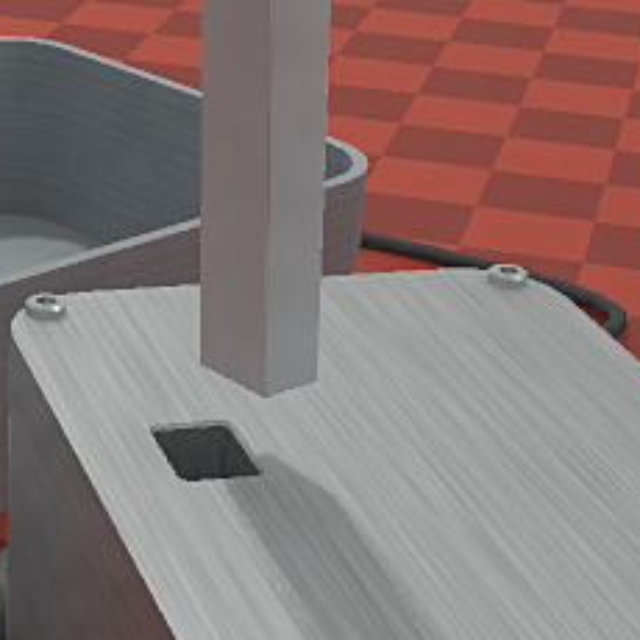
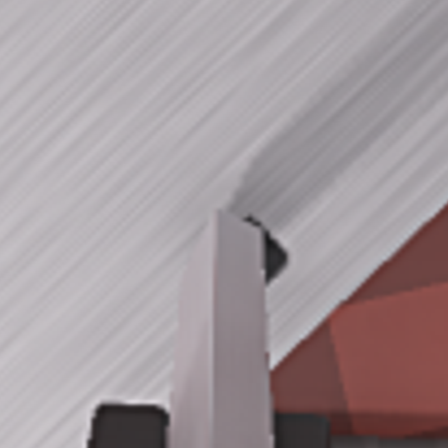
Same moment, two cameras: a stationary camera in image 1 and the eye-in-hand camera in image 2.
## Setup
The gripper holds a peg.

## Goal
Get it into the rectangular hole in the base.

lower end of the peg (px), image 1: (258, 373)
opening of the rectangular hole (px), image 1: (205, 449)
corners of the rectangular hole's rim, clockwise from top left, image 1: (150, 427), (227, 421), (263, 473), (183, 479)
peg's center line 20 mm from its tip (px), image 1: (261, 187)
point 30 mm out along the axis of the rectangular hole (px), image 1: (226, 177)
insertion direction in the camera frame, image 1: [-0.03, 0.84, 0.54]
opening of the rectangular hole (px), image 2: (238, 267)
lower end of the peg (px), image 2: (221, 252)
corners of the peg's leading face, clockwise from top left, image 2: (216, 206), (263, 228), (227, 298), (180, 276)
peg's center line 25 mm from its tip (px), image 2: (220, 308)
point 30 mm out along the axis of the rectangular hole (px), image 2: (236, 321)
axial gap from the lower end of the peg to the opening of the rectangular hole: 9.1 mm
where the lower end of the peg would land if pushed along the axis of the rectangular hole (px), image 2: (223, 238)
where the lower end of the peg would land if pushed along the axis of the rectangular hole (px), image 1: (251, 451)
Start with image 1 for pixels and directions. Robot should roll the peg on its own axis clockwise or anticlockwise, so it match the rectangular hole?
clockwise
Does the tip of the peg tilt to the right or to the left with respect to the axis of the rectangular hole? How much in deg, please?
4° right
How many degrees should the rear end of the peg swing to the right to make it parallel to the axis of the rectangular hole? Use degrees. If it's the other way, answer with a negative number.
4
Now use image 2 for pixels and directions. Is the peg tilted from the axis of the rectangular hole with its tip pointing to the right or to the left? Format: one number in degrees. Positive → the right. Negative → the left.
-1
